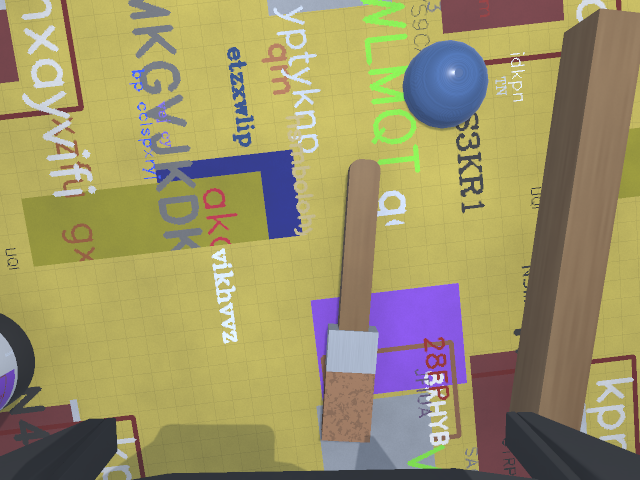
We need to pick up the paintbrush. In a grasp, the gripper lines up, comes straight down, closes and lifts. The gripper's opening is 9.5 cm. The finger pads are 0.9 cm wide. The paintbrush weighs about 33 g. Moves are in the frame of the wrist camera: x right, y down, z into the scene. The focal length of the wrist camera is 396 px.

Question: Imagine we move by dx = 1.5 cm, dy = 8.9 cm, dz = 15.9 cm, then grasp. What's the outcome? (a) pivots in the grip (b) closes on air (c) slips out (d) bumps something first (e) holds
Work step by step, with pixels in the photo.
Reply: Open fingertips: (267, 451) and (414, 449)
Their height above the table: 0.4 cm
Way in: clear.
Between the pads: nothing. They close 0.6 cm to the side of it.
Answer: b
